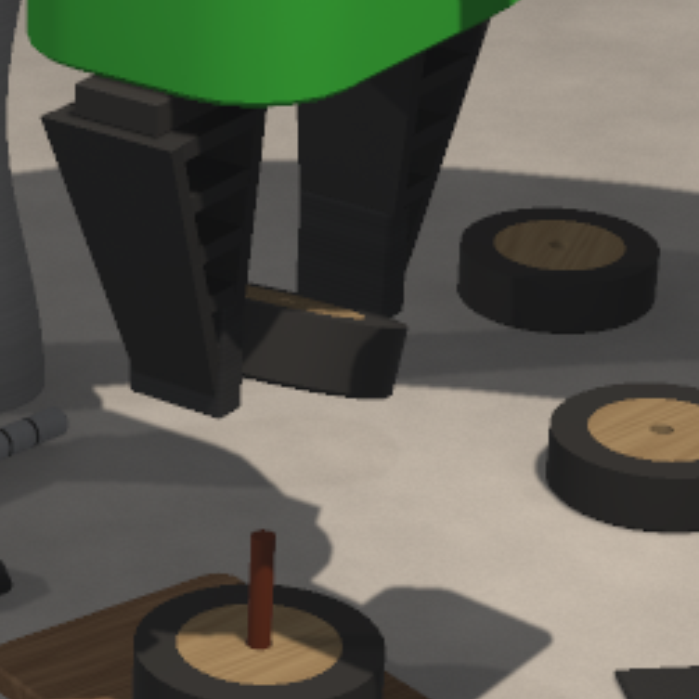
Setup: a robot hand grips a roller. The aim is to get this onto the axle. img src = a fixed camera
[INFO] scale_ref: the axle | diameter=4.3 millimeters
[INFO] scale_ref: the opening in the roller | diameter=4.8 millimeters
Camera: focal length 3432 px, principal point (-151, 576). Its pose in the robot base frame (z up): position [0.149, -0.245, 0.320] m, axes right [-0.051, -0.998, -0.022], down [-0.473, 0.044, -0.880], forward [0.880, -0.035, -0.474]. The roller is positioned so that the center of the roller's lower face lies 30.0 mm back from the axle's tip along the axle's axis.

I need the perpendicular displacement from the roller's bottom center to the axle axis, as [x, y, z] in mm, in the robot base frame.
[-4.3, -0.3, 0.0]
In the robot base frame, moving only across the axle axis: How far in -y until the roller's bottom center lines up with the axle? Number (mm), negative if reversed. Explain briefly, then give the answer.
Move right ≈ 1.0 mm, along [-0.17, -0.98, 0.00]
Move away from the camera ≈ -4.1 mm, along [0.98, -0.17, 0.00]
y: 1.0 × -0.98 + -4.1 × -0.17 = -0.3 mm
Answer: 0.3
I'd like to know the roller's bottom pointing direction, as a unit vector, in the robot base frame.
[-0.29, 0.24, -0.93]
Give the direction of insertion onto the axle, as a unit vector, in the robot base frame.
[0.00, 0.00, -1.00]
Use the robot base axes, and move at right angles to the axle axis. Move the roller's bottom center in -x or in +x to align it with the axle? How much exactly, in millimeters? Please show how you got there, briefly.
Move right ≈ 1.0 mm, along [-0.17, -0.98, 0.00]
Move away from the camera ≈ -4.1 mm, along [0.98, -0.17, 0.00]
x: 1.0 × -0.17 + -4.1 × 0.98 = -4.2 mm
Answer: -x, 4.2 mm
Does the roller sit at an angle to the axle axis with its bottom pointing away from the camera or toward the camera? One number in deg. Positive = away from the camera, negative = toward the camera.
-19
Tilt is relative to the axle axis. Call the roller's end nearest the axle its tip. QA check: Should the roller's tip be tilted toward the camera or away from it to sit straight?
The tip should be tilted 19° away from the camera.
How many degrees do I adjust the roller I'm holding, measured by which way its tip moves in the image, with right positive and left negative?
11°
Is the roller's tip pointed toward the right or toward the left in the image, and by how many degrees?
Toward the left, 11°
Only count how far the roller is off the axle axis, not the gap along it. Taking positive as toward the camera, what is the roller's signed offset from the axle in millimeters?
-4.1 mm
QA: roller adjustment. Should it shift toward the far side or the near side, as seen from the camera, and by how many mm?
Near side, 4.1 mm
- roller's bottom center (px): (263, 369)
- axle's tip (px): (263, 535)
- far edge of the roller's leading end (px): (256, 355)
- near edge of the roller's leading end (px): (271, 384)
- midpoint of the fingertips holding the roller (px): (269, 350)
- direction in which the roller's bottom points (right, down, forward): [-0.20, 0.96, 0.18]
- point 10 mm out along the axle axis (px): (265, 484)
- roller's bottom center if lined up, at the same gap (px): (269, 380)
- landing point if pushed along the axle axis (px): (257, 524)
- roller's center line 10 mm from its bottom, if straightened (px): (265, 316)
